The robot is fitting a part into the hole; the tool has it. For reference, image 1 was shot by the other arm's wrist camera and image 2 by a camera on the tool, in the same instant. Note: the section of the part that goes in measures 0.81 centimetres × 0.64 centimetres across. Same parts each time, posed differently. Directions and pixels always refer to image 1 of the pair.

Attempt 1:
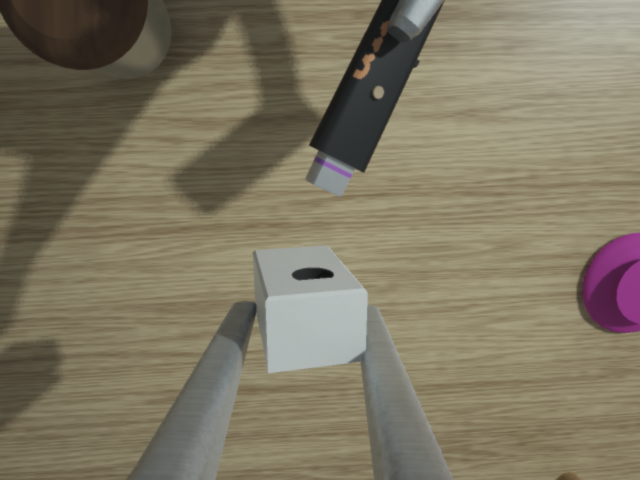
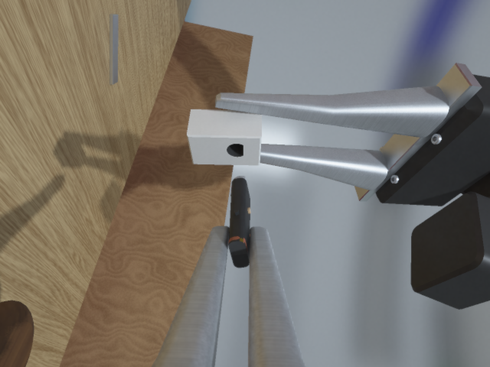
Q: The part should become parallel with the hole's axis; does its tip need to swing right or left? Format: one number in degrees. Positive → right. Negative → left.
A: 26
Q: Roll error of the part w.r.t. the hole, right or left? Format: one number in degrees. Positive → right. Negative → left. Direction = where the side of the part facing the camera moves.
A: 11
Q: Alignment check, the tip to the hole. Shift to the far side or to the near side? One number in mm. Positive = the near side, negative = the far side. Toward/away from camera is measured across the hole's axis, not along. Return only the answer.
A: -2
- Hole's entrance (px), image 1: (312,274)
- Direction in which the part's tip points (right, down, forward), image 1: [-0.44, 0.88, 0.18]

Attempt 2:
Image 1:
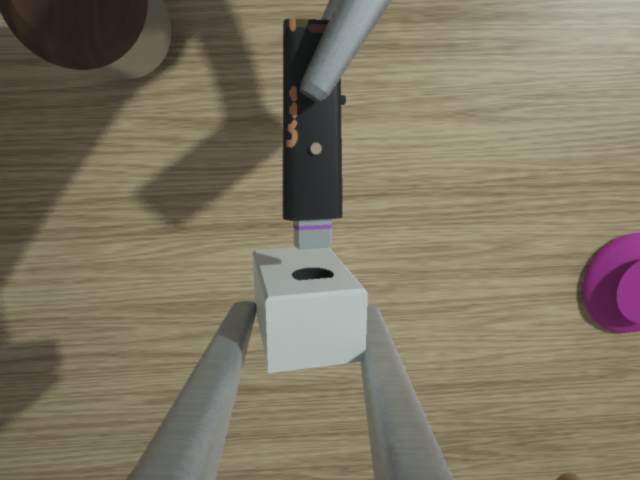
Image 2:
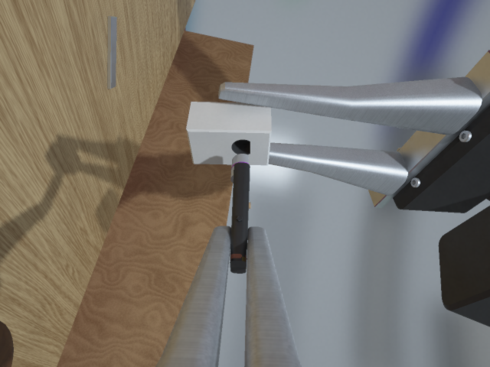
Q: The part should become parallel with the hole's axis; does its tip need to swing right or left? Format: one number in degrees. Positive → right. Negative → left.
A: 0
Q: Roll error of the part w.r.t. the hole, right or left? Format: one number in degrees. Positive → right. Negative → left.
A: 0
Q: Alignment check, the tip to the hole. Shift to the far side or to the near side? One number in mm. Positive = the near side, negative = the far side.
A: 0
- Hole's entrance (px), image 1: (312,274)
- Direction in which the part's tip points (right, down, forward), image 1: [0.00, 0.96, 0.29]

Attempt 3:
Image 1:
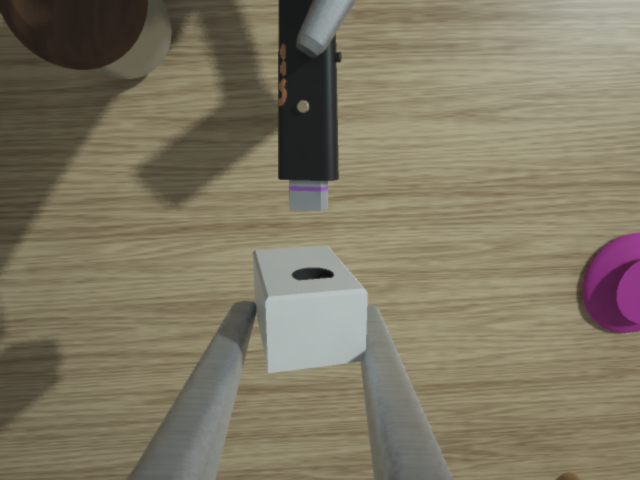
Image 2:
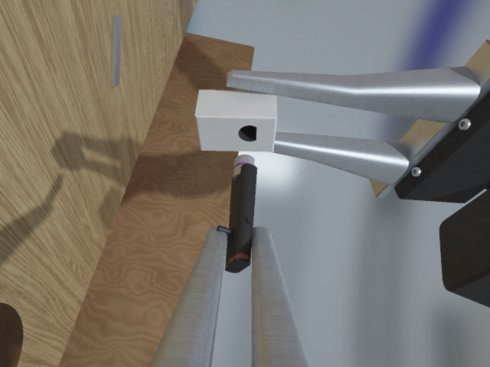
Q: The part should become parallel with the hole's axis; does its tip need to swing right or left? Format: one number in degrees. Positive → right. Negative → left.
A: 0
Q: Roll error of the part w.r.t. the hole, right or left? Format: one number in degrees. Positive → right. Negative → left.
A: -28
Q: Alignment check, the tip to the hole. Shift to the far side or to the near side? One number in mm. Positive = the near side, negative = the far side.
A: 1
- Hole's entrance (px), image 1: (312,274)
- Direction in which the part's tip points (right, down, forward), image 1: [0.00, 0.97, 0.26]

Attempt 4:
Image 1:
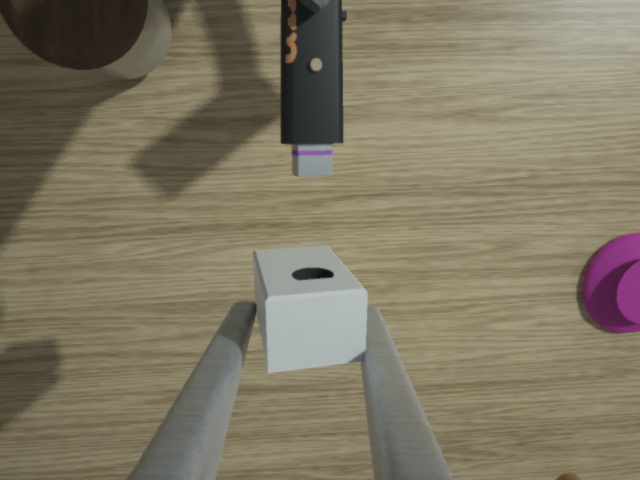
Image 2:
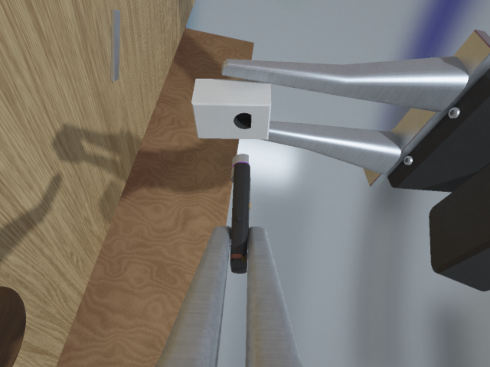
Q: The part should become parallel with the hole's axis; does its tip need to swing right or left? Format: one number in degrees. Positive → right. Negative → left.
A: 0
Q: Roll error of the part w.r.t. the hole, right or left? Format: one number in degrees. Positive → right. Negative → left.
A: 2
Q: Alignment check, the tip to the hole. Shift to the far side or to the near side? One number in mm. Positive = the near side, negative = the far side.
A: 0
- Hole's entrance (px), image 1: (312,274)
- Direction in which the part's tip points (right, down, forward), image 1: [0.00, 0.96, 0.28]

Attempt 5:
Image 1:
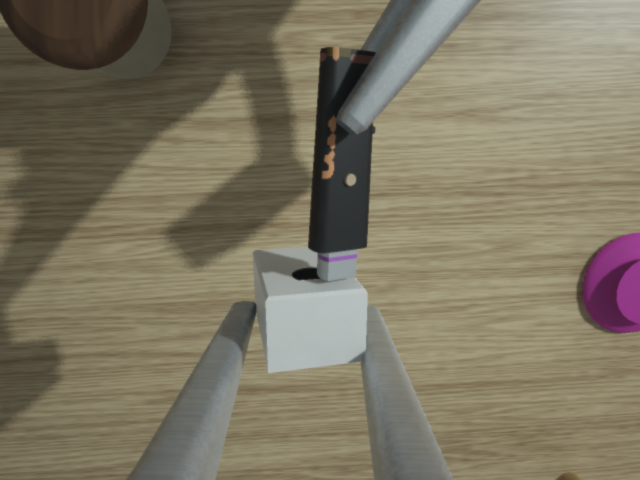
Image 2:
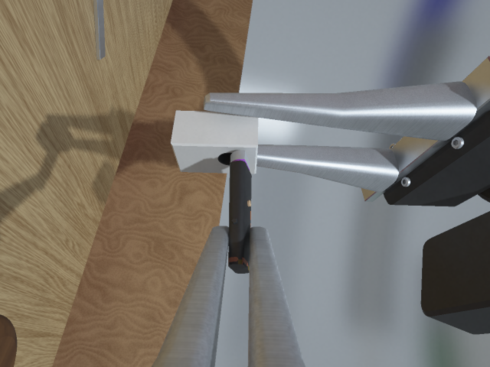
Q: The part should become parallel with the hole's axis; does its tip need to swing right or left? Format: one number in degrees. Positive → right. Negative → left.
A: 2
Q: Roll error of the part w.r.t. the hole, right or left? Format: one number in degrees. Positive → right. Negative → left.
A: 16
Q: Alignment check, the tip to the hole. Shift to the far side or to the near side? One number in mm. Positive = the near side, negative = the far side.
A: -3
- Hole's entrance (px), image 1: (312,274)
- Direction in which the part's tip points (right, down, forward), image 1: [-0.04, 0.95, 0.30]
